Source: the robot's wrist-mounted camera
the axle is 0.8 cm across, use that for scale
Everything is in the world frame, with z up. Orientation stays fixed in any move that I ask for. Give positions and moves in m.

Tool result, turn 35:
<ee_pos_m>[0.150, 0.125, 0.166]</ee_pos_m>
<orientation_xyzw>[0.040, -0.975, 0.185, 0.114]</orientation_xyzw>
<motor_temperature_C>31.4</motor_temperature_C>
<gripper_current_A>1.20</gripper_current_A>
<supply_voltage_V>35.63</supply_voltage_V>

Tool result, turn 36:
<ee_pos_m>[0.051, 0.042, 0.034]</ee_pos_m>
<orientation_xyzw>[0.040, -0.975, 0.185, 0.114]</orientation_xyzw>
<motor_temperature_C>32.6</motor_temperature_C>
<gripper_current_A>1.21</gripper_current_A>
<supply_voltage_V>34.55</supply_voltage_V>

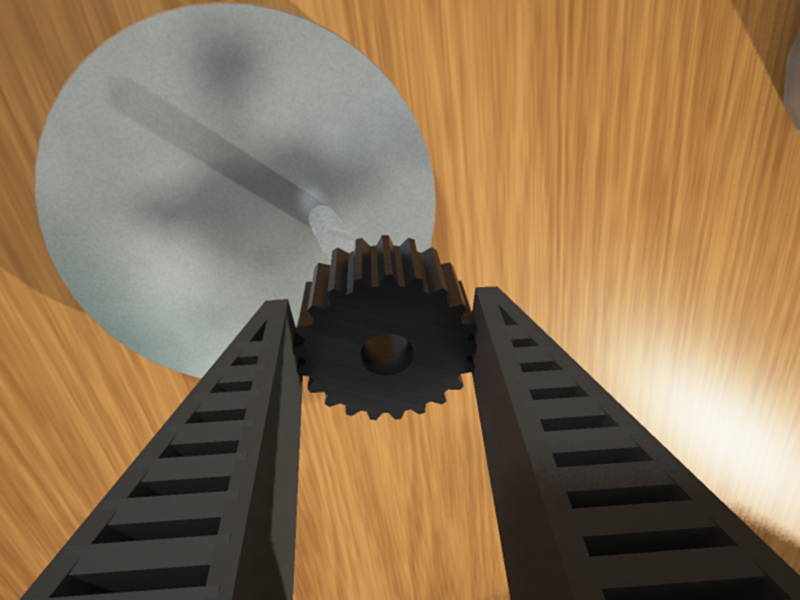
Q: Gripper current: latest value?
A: 1.21 A
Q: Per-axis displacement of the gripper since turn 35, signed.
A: [-0.099, -0.083, -0.132]
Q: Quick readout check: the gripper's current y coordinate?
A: 0.042
